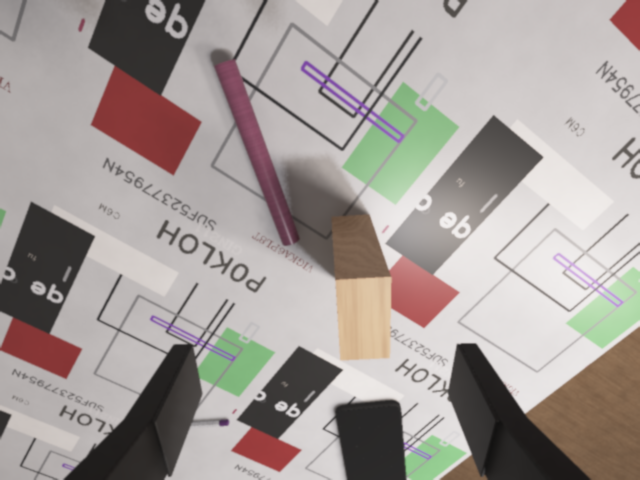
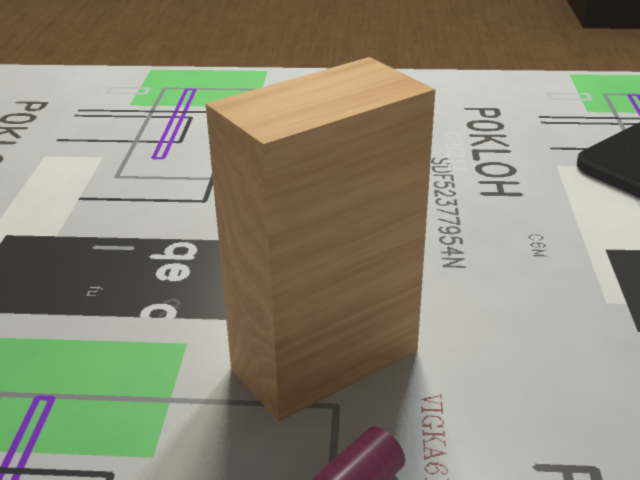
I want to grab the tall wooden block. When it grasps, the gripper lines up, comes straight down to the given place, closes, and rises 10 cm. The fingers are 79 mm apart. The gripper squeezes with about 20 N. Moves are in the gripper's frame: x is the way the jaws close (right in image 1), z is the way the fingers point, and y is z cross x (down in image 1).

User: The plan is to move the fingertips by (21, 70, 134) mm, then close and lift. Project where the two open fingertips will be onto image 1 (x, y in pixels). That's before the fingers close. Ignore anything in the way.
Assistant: (298, 306) and (406, 306)

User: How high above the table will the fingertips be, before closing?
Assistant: 77 mm

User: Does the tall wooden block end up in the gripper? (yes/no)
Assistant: yes

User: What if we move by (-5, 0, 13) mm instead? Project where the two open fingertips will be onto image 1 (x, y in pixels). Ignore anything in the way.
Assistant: (195, 341) and (424, 340)

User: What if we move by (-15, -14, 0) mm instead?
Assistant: (142, 334) and (408, 333)
